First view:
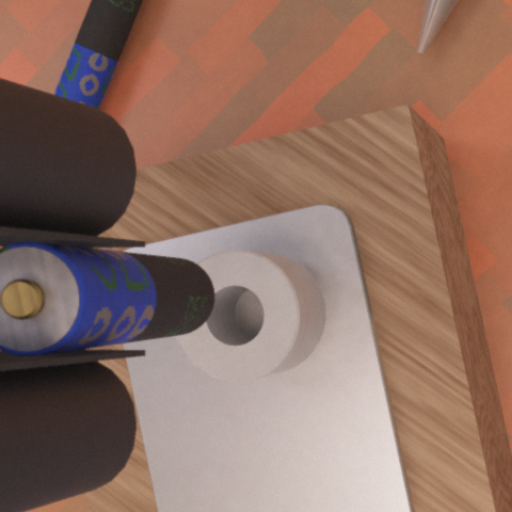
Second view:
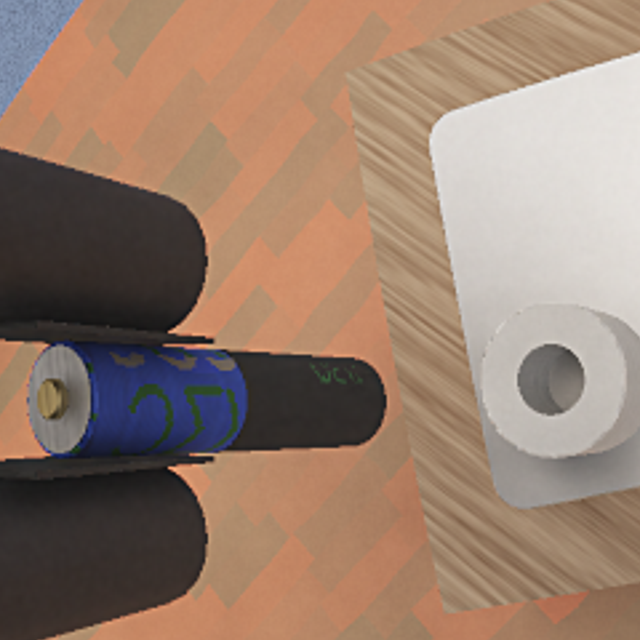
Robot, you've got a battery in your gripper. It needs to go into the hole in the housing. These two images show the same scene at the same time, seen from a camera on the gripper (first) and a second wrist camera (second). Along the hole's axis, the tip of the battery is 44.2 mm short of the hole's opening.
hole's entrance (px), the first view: x=234, y=315
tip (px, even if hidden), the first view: x=176, y=296
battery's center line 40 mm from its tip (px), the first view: x=45, y=298
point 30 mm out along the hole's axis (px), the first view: x=159, y=319
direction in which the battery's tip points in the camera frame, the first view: [-0.03, -0.01, 1.00]
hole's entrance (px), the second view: x=550, y=379
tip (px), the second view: x=352, y=402
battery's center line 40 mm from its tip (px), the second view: x=91, y=399
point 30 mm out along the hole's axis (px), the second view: x=470, y=374
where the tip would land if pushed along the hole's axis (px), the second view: x=495, y=402
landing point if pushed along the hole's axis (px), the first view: x=283, y=296
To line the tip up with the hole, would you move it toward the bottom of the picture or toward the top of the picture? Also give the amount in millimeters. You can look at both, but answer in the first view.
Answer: down, 3.2 mm
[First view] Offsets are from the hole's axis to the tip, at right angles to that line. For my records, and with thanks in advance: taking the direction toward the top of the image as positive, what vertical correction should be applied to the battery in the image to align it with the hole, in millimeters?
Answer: -3.2 mm
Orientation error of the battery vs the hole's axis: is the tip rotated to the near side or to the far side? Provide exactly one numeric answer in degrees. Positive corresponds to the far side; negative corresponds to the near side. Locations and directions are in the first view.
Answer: +7
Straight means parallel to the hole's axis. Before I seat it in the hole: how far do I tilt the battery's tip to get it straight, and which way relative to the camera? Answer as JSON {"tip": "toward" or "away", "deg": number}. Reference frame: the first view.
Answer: {"tip": "toward", "deg": 7}
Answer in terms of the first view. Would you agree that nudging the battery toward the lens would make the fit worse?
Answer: Yes
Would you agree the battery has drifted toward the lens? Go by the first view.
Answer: Yes
